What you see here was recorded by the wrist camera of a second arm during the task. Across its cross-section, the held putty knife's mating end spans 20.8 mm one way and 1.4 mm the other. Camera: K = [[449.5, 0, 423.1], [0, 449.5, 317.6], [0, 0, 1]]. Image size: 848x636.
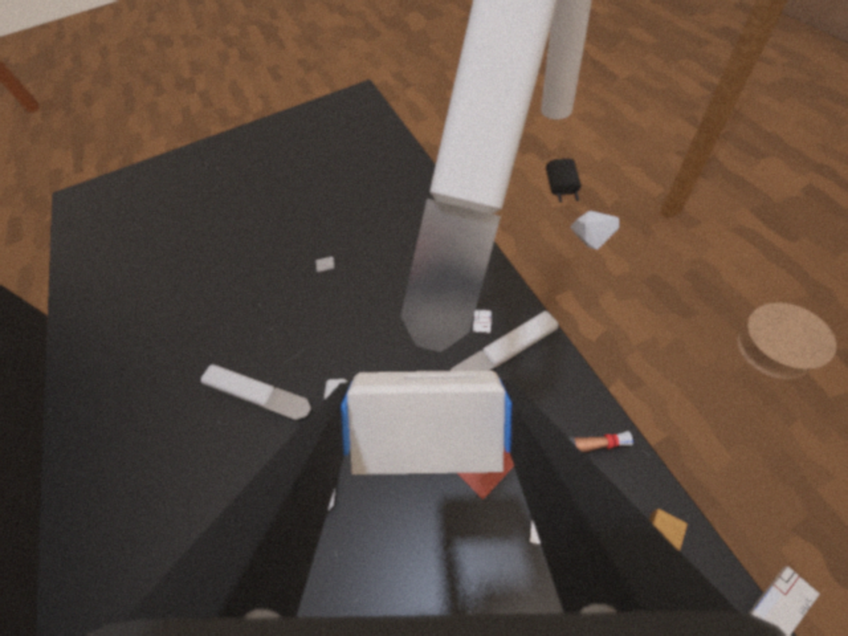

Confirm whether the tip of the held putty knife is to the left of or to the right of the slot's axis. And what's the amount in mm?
3.4 mm left
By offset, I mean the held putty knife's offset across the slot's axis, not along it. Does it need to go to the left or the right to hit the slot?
right
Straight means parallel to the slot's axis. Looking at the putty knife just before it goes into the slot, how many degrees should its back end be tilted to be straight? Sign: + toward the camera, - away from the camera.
-1.6°
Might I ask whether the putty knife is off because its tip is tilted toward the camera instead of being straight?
No
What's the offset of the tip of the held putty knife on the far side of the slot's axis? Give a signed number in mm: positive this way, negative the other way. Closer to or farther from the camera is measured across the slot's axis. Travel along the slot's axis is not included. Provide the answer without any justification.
-5.2
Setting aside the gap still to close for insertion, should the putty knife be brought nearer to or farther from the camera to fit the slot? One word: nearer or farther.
farther
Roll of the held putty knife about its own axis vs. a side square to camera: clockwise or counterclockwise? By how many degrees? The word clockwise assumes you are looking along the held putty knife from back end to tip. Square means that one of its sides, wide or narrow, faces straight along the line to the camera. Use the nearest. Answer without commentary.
2.5° counterclockwise
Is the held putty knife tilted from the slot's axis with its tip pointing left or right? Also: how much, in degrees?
14.1° left
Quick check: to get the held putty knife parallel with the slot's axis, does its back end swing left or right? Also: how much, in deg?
14.1° left
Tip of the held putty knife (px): (428, 348)
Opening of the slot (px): (440, 376)
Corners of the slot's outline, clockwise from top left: (405, 375), (474, 374), (476, 377), (404, 379)
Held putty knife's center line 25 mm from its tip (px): (448, 268)
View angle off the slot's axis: 69.9°
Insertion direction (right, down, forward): [0.02, 0.98, 0.22]
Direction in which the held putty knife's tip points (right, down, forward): [-0.23, 0.94, 0.24]
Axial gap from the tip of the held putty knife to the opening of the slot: 10.8 mm
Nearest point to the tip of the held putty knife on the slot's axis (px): (439, 343)
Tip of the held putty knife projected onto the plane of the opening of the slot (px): (429, 382)
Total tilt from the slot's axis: 14.2°
